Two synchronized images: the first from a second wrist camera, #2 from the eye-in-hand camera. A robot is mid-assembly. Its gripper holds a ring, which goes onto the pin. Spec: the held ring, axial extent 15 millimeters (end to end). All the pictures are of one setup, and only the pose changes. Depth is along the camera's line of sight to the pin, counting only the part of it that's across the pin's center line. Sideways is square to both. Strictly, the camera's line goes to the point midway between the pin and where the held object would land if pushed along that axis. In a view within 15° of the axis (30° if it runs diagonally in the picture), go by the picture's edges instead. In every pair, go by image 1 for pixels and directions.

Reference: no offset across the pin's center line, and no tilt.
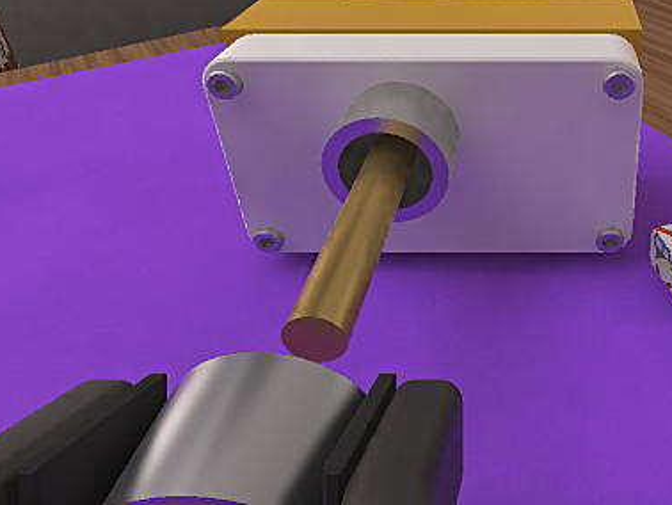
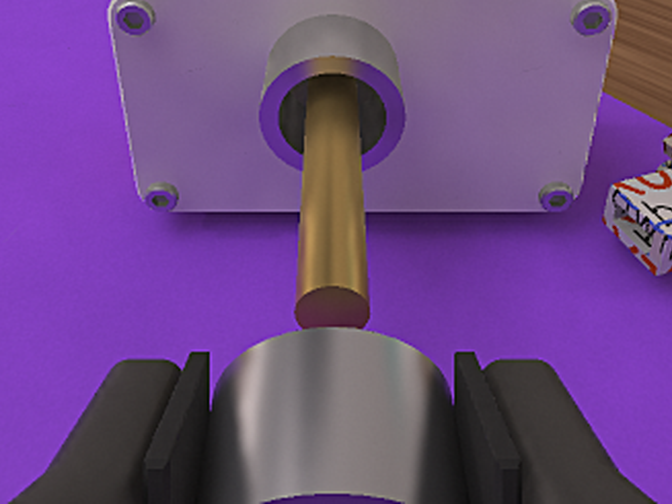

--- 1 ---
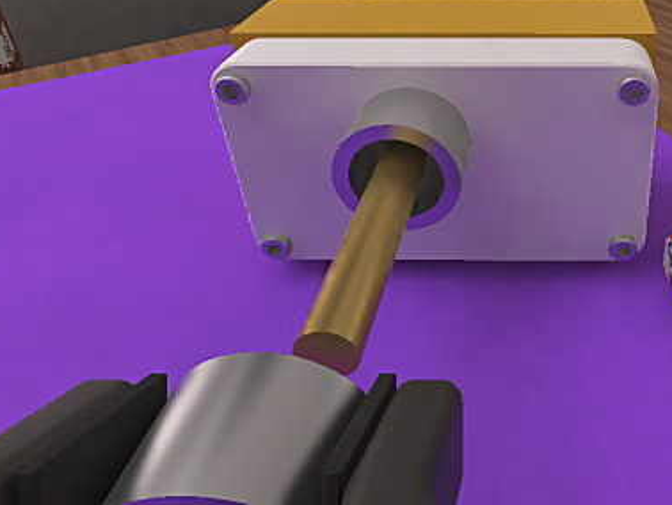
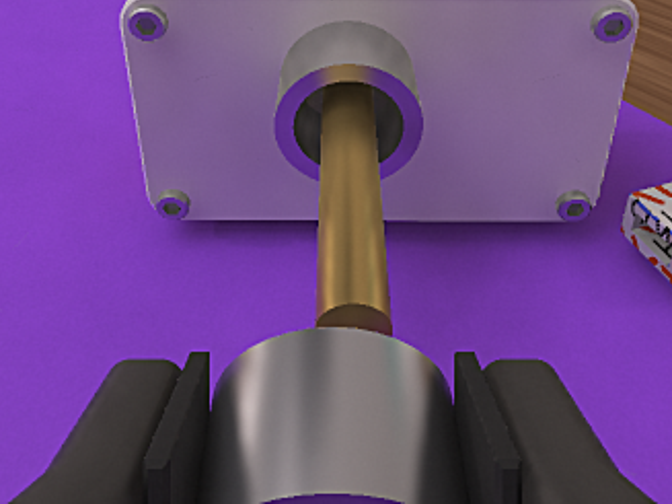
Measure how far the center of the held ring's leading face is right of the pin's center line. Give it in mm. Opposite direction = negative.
-2

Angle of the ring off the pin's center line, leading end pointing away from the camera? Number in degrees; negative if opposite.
0
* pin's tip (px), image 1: [326, 355]

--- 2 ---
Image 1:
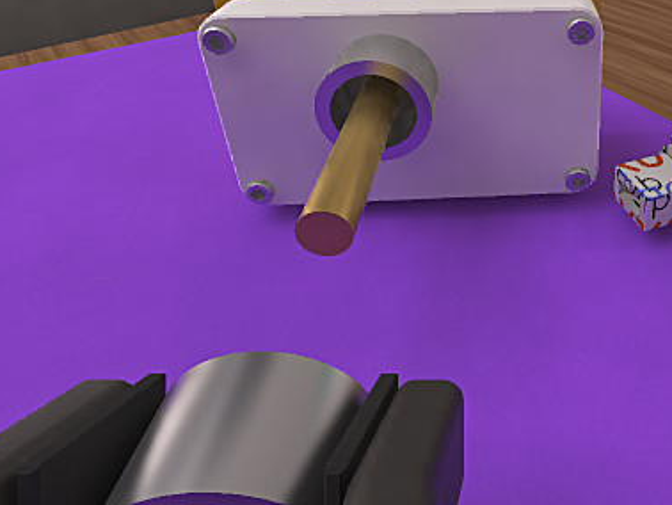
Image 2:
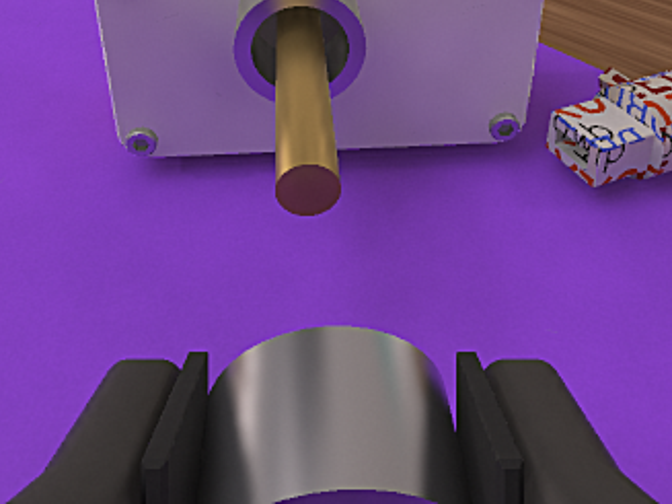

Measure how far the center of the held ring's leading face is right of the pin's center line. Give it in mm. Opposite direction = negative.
+3

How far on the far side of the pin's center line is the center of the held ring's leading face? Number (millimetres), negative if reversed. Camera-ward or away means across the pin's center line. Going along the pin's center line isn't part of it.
+4

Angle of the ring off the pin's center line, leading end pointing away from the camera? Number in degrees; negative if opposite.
0
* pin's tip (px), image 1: [324, 234]
